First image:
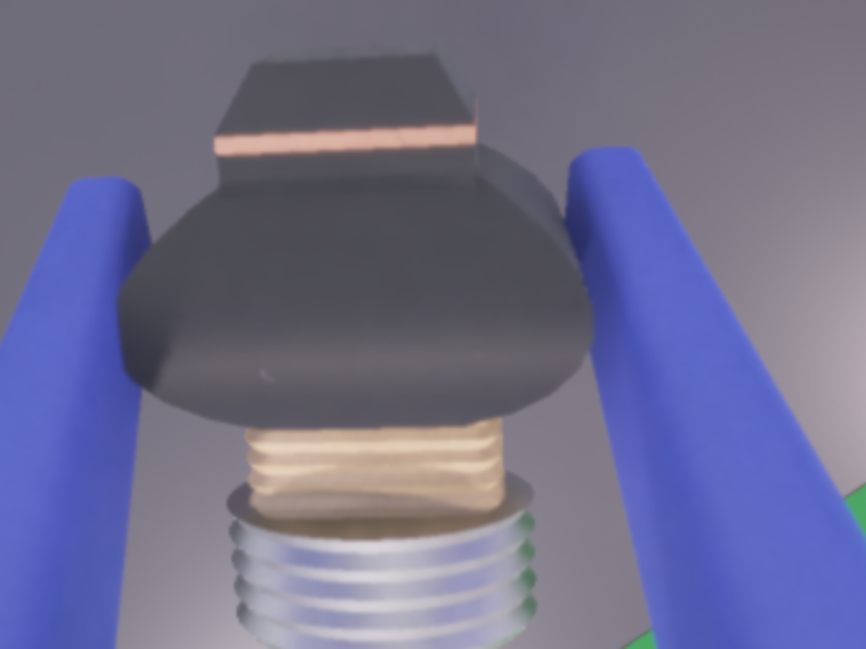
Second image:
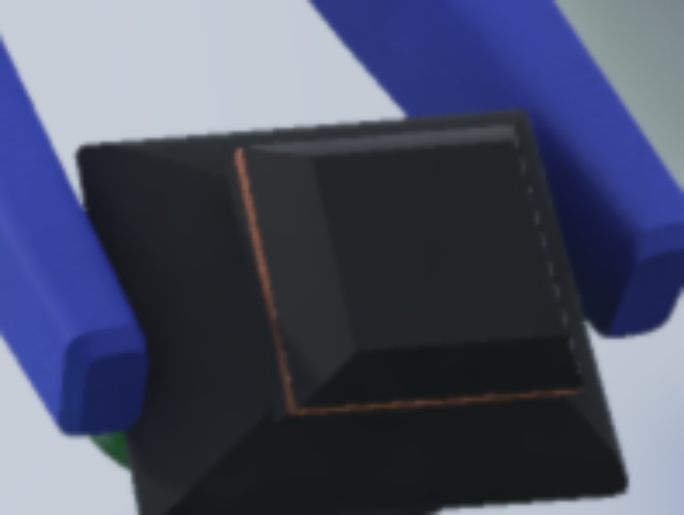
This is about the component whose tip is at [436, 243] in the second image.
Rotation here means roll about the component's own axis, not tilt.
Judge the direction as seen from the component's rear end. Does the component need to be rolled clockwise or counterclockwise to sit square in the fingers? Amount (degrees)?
6.2° clockwise
